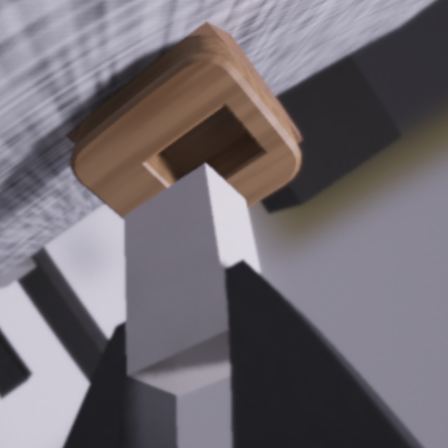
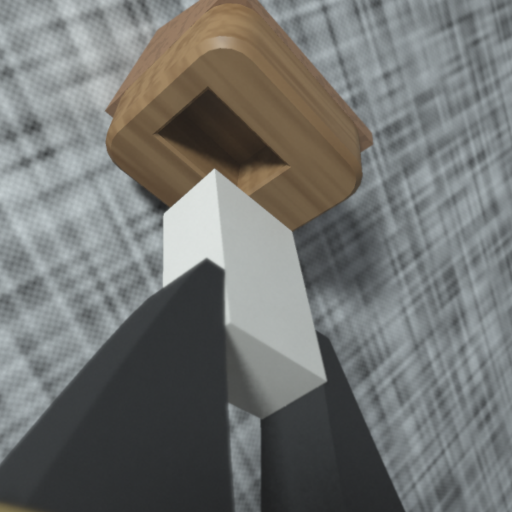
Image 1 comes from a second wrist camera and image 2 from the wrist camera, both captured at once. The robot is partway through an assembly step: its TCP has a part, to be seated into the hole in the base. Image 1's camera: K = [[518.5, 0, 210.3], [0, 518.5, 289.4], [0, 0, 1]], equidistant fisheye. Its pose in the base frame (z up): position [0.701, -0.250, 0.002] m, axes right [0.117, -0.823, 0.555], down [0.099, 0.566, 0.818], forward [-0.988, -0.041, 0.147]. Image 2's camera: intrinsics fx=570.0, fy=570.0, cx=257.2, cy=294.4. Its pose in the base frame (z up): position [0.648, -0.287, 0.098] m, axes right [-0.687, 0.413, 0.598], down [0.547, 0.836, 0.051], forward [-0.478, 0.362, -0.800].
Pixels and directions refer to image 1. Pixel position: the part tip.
(184, 207)
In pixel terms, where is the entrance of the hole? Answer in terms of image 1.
(204, 157)
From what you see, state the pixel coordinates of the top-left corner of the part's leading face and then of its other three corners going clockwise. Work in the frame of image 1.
(124, 216), (205, 163), (245, 199), (166, 245)
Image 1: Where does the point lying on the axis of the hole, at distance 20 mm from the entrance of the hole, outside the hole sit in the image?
(209, 205)
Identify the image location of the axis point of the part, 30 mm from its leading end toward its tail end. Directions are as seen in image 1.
(197, 326)
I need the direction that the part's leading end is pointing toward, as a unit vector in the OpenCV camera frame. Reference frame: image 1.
[-0.11, -0.82, 0.56]
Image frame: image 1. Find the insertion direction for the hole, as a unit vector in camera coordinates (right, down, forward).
[-0.06, -0.71, 0.70]
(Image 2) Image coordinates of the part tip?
(229, 222)
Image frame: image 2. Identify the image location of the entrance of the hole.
(222, 151)
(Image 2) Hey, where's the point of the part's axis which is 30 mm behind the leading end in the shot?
(243, 336)
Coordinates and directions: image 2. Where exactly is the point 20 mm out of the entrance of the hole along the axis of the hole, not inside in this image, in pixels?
(212, 213)
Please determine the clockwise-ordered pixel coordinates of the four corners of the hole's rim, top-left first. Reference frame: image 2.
(156, 135), (207, 90), (286, 166), (235, 201)
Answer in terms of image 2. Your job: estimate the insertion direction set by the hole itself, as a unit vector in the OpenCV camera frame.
[0.06, -0.76, 0.64]
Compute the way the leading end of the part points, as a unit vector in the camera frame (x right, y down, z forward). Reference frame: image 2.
[-0.11, -0.72, 0.69]
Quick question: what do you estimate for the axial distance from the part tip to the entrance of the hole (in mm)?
16.9 mm
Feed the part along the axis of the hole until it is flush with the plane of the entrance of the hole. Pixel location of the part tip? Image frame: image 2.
(236, 170)
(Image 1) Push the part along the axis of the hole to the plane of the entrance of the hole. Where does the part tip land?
(182, 166)
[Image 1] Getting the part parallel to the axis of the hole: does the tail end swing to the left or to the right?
left
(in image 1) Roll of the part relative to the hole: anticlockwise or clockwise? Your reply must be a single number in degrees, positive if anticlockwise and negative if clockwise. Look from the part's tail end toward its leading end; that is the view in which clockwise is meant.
0
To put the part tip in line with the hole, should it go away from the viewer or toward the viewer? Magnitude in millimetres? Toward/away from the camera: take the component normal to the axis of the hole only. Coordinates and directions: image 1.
toward, 2.2 mm
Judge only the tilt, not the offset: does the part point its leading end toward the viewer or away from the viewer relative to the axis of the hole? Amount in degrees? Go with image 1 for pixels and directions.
toward, 10°
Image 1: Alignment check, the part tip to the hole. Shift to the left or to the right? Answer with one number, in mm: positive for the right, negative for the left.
5.5
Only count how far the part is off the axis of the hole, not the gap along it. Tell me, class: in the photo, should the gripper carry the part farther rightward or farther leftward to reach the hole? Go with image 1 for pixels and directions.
It should carry it farther rightward.
